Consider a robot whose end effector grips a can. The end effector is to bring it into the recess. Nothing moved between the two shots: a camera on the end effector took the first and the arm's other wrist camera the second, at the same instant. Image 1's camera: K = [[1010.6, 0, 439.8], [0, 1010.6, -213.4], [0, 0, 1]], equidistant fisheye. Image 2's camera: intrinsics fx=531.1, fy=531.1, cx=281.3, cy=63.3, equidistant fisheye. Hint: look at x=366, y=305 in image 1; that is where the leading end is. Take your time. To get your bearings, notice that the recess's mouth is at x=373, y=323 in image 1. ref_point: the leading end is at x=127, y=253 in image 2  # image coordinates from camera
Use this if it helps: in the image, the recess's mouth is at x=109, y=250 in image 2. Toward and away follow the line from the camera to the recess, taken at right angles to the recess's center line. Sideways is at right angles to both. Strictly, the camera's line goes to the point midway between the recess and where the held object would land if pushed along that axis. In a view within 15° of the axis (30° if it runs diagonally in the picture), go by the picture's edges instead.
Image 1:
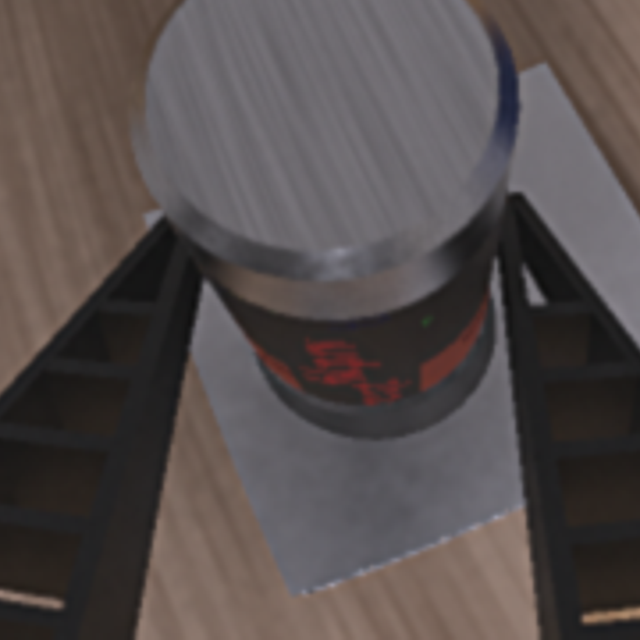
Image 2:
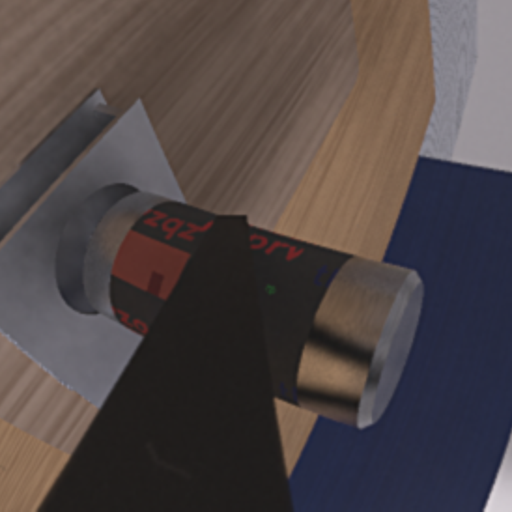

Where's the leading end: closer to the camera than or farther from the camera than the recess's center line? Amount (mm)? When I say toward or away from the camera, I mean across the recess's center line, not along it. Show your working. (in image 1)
Image 1: leading end at x=366, y=305, recess at x=373, y=323
Image 2: leading end at x=127, y=253, recess at x=109, y=250
Let g be the gap along the axis, d the offset away from image 1's camera, and s the offset to the right in image 1
s ≈ -0.5 mm
In image 1 it looks 2.8 mm out along the axis: 0.26 g + 0.97 d + 0.01 s = 2.8
In image 2 it looks 4.5 mm out along the axis: 0.77 g + 0.34 d + 0.54 s = 4.5
Solving: g = 5.6 mm, d = 1.4 mm
Answer: farther, 1.4 mm
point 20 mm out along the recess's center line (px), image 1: x=365, y=287
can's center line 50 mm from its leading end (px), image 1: x=339, y=181
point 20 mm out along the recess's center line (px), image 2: x=166, y=277
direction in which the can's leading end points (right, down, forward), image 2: [-0.88, -0.13, 0.46]
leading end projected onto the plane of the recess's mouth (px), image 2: x=112, y=246
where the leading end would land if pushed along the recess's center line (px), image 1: x=368, y=315
